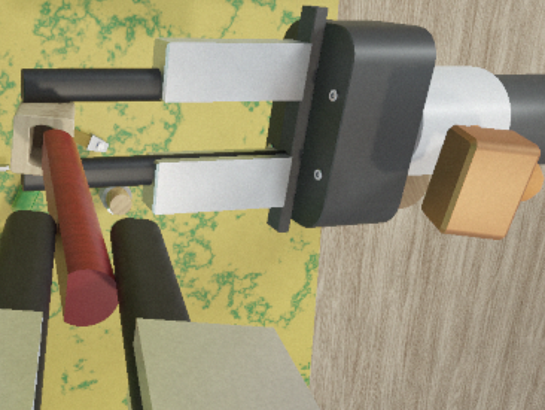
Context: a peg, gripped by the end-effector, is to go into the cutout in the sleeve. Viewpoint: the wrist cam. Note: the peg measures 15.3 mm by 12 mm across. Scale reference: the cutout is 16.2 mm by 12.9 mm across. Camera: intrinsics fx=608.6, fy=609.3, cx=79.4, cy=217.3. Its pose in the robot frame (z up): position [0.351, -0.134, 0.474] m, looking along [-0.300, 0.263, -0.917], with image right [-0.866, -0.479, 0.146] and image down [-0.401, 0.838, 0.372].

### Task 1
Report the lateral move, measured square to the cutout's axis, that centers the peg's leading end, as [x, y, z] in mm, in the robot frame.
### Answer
[3.6, 4.4, -0.7]

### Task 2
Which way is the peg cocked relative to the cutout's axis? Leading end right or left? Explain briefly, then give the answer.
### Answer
Leading end at [55, 150]
50 mm back along its center line: [68, 216]
If it were straight, that would be at [48, 198]
The difference has a component of 19.9 px right
At about 3.65 px/mm, that's 19.9 / 3.65 = 5.5 mm
Its rear end leans asin(5.5 / 50) = 6° that way, so its leading end points left
So: left

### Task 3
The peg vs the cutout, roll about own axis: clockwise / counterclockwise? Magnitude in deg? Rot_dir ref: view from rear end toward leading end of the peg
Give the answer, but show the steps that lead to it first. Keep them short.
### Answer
Across its leading end, its midline runs from [37, 149] to [72, 150]
Matched to the cutout, that would run from [37, 149] to [72, 151]
So it's rolled about 1° counterclockwise
So: counterclockwise, 1 deg

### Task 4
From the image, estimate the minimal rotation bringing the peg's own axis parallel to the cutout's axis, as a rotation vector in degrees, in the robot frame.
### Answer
[3, 9, -1]

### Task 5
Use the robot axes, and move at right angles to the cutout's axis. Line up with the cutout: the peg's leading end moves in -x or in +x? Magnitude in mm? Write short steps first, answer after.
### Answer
Move right ≈ -5.3 mm, along [-0.87, -0.48, 0.14]
Move down in the image ≈ 2.1 mm, along [-0.48, 0.88, 0.01]
x: -5.3 × -0.87 + 2.1 × -0.48 = 3.6 mm
So: +x, 3.6 mm

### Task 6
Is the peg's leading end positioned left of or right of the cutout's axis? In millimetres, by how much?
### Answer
right, 5.3 mm

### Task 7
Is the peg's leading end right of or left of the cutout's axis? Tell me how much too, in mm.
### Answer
right, 5.3 mm

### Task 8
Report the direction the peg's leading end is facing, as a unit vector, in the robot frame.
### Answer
[0.02, -0.11, -0.99]

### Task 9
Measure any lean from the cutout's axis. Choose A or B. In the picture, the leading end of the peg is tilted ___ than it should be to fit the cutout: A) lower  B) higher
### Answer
B

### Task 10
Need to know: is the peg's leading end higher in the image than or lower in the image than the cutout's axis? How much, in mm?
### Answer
higher, 2.1 mm

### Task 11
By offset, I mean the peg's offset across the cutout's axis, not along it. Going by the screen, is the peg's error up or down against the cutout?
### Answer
The error is up on the screen.
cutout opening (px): [41, 146]
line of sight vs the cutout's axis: 15 deg
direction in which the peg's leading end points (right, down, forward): [-0.11, -0.47, 0.88]
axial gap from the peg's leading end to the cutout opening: 12.4 mm
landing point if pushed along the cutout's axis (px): [56, 141]
